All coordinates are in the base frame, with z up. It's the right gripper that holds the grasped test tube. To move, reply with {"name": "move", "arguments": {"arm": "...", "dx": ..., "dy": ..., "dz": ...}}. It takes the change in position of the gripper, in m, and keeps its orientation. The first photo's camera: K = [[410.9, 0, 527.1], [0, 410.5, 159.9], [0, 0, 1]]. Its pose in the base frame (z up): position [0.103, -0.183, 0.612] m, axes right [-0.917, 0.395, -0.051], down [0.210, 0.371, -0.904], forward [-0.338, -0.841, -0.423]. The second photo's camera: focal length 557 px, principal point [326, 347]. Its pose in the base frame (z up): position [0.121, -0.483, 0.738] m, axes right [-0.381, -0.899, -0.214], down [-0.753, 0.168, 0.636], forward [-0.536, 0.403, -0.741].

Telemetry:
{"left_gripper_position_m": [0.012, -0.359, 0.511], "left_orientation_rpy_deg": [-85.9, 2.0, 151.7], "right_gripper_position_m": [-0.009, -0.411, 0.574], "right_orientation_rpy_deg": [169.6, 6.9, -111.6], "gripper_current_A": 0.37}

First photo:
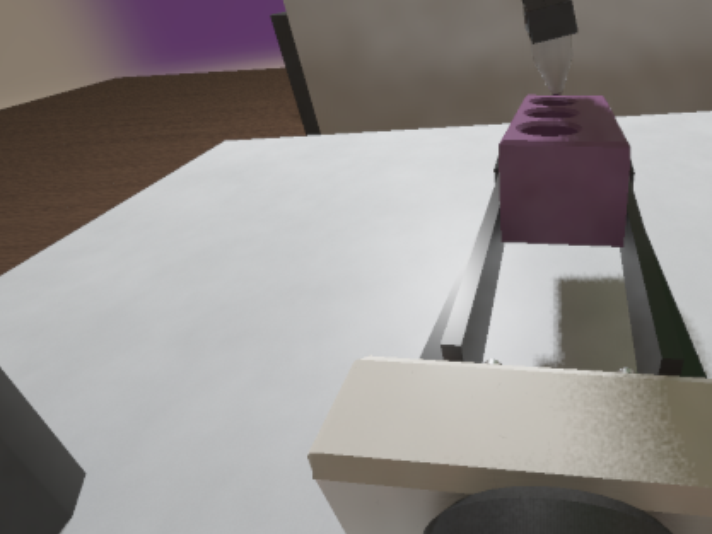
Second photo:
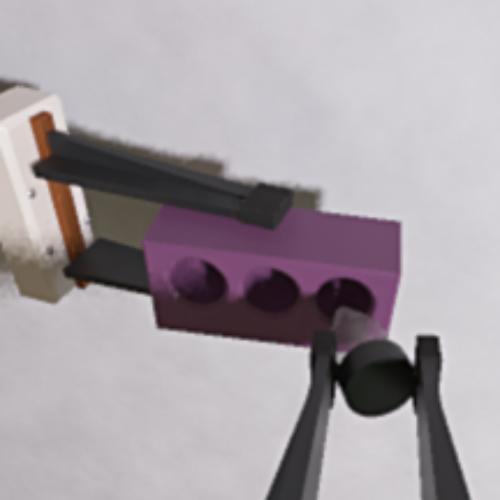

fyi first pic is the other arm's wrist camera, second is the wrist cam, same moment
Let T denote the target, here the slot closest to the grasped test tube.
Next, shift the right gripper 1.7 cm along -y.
{"name": "move", "arguments": {"arm": "right", "dx": 0.000, "dy": -0.017, "dz": 0.000}}
